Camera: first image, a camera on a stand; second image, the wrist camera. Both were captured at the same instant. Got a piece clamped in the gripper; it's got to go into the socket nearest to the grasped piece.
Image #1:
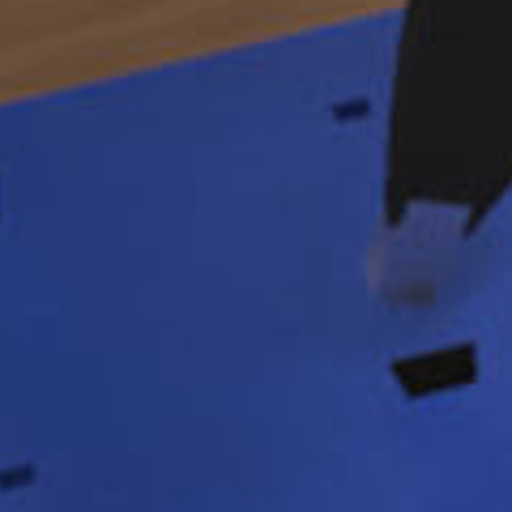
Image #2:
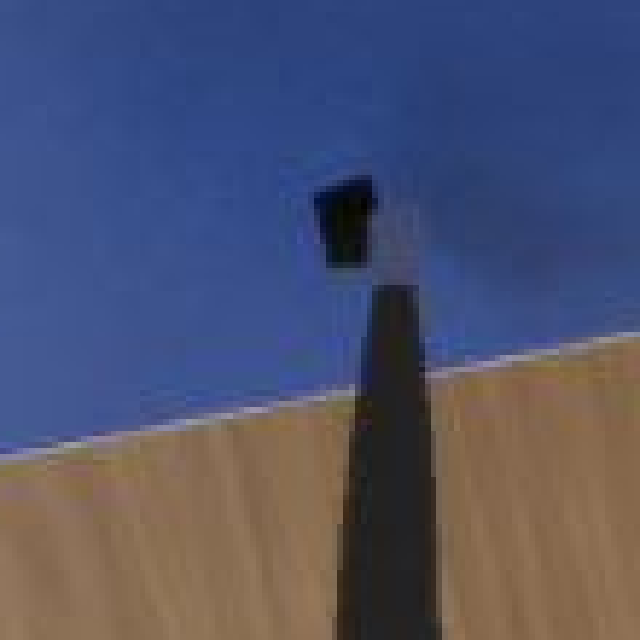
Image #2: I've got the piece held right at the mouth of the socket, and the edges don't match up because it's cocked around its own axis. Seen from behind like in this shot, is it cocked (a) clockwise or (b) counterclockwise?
a
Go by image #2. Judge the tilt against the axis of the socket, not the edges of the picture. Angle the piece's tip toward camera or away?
away
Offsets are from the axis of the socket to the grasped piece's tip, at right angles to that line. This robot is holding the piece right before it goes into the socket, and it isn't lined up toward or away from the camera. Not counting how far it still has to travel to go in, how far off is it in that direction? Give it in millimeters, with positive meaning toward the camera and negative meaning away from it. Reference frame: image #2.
+1.0 mm
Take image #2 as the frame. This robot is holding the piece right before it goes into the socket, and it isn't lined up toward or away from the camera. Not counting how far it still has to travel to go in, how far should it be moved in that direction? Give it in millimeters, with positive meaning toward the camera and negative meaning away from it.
-1.0 mm
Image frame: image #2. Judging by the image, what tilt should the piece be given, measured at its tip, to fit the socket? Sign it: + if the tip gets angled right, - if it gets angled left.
-9°
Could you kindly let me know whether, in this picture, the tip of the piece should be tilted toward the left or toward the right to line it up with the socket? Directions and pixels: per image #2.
The tip should be tilted toward the left.
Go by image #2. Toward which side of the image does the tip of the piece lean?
Right
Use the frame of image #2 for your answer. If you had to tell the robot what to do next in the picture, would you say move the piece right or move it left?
I'd say move it left.
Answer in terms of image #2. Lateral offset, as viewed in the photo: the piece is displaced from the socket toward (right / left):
Right
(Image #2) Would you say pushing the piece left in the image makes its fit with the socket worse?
No
